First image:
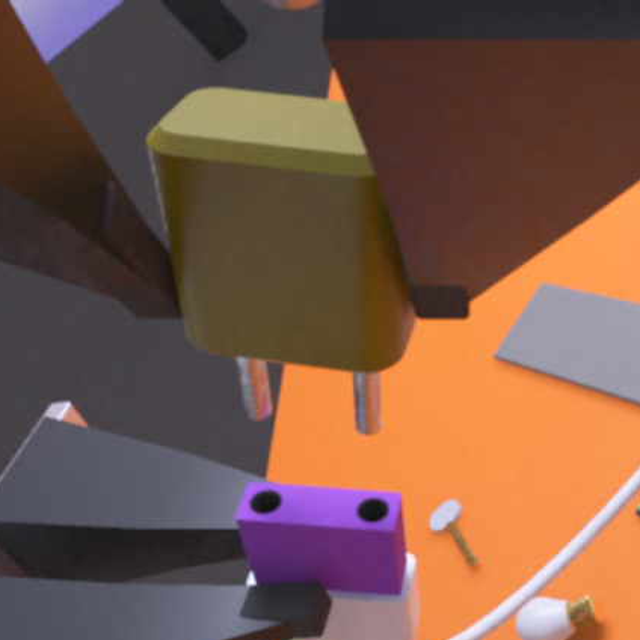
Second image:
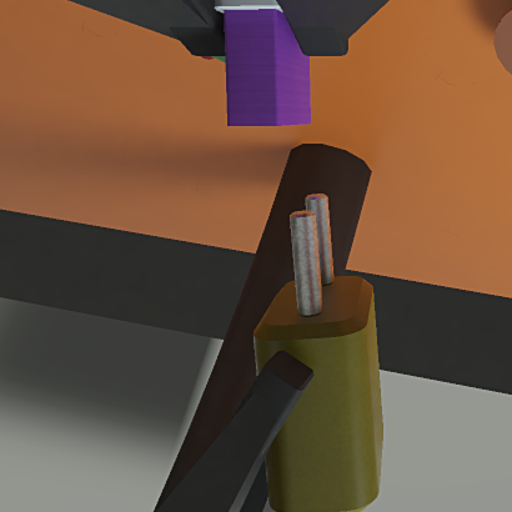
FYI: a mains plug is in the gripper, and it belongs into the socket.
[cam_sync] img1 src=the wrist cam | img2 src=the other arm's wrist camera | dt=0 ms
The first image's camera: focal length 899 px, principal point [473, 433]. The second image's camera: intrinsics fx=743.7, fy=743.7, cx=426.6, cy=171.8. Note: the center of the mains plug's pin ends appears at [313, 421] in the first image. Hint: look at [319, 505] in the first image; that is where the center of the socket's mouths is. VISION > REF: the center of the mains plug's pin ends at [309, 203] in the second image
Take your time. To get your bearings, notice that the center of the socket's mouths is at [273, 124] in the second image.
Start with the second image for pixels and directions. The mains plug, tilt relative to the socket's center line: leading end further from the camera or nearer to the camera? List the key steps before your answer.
Leading end at [309, 203]
50 mm back along its center line: [330, 462]
If it were straight, that would be at [315, 468]
The difference has a component of 4.4 px further from the camera
At about 2.46 px/mm, that's 4.4 / 2.46 = 1.8 mm
Its rear end leans asin(1.8 / 50) = 2° that way, so its leading end points nearer to the camera
Final answer: Nearer
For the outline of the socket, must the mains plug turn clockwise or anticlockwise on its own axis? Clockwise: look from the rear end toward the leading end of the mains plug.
Anticlockwise
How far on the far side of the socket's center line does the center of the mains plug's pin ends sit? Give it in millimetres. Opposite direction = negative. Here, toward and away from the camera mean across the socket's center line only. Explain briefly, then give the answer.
The second image: leading end at [309, 203], socket at [273, 124]
The first image: leading end at [313, 421], socket at [319, 505]
Let g be the gap along the axis, d the offset away from the second image's camera, and s the offset to the right in the second image
s ≈ 6.2 mm
In the second image it looks 14.3 mm out along the axis: 1.0 g - 0.01 d = 14.3
In the first image it looks 1.8 mm across the axis (right is positive): 0.83 d + 0.55 s = 1.8
Solving: g = 14.3 mm, d = -1.9 mm
Final answer: -1.9
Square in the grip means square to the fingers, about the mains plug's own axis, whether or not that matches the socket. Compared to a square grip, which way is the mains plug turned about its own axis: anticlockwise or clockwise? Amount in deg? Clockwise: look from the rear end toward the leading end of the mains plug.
8° clockwise
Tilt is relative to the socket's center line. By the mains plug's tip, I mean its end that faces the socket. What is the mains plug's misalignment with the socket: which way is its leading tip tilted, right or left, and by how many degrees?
Left, 3 degrees
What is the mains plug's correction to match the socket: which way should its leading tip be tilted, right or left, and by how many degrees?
Right, 3 degrees
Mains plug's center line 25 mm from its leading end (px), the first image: [301, 295]
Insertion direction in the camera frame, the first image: [0.01, 0.71, 0.70]
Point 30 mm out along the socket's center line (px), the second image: [277, 287]
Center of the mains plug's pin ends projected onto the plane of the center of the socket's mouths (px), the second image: [307, 124]
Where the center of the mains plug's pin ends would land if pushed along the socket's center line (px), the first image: [324, 478]
